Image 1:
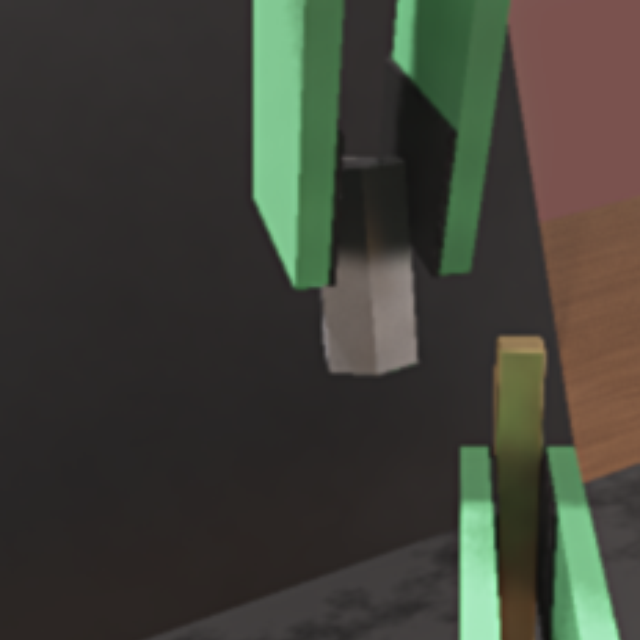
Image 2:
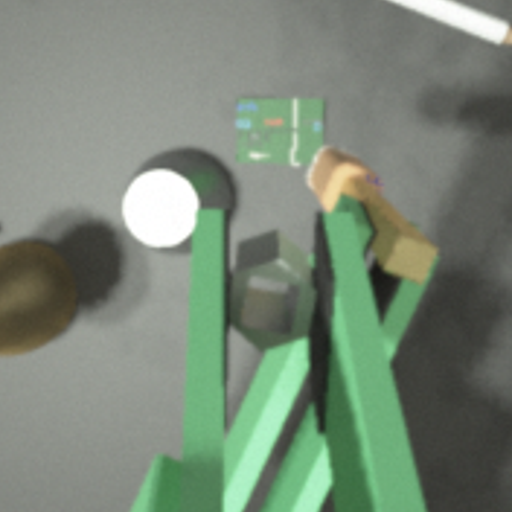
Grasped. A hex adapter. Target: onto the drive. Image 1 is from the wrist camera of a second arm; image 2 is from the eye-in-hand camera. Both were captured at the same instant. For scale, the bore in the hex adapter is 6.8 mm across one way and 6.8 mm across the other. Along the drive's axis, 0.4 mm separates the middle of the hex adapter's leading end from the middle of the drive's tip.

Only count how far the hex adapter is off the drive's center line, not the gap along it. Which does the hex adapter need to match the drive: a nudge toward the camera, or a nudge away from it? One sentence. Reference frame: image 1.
It needs a nudge away from the camera.
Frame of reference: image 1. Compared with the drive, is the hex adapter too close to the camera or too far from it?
Too close
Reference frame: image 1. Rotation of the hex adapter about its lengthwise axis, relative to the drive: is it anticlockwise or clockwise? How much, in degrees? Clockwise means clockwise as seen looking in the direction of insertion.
anticlockwise, 11.9 deg
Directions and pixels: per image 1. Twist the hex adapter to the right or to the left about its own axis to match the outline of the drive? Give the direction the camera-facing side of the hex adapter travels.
left
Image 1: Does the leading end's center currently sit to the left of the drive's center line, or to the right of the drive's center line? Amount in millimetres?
left, 20 mm
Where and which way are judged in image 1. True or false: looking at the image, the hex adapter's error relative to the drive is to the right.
False
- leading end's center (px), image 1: (371, 361)
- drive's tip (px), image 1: (520, 342)
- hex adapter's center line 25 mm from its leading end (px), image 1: (355, 164)
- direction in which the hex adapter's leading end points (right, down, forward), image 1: [0.06, 0.95, 0.32]
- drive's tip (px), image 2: (411, 259)
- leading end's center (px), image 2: (269, 268)
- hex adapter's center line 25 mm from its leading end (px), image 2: (270, 305)
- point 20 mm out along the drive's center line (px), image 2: (439, 290)
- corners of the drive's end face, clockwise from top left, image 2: (402, 236), (435, 250), (421, 282), (388, 268)
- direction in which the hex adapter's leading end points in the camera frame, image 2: [0.07, -0.07, 1.00]
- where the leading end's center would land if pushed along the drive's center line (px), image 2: (269, 267)
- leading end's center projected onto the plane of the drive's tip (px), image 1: (371, 364)
